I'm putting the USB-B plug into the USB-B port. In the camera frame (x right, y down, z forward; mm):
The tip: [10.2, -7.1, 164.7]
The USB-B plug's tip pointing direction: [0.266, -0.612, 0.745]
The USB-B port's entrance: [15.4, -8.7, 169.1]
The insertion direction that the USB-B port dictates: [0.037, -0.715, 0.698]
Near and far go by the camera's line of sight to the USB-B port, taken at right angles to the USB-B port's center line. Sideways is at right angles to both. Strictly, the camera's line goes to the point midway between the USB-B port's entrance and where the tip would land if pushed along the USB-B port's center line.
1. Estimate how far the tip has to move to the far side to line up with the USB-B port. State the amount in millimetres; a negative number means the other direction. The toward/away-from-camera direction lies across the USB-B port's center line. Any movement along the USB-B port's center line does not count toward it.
2.3
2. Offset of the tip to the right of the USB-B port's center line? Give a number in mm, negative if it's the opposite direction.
-4.8
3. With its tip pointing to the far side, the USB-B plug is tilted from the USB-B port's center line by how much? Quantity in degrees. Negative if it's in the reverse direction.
7
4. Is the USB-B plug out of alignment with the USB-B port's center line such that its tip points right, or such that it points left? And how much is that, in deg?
right, 13°
